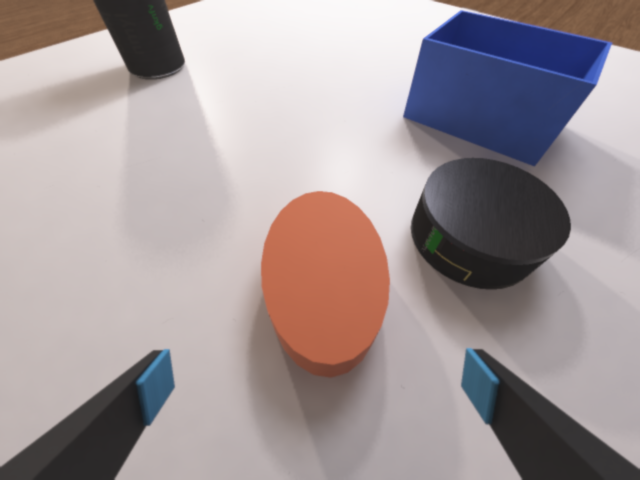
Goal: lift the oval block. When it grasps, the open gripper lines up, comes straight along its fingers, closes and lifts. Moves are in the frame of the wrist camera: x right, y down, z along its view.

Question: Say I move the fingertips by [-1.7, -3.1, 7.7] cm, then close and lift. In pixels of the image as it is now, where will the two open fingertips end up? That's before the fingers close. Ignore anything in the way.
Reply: [207, 261] and [372, 261]

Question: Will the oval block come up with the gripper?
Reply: No

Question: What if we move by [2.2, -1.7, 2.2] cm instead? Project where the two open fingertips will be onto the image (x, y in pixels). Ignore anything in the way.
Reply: [251, 304] and [489, 303]

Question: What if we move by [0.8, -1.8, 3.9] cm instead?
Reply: [230, 295] and [439, 294]

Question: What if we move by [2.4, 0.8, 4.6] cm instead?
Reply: [266, 343] and [464, 343]
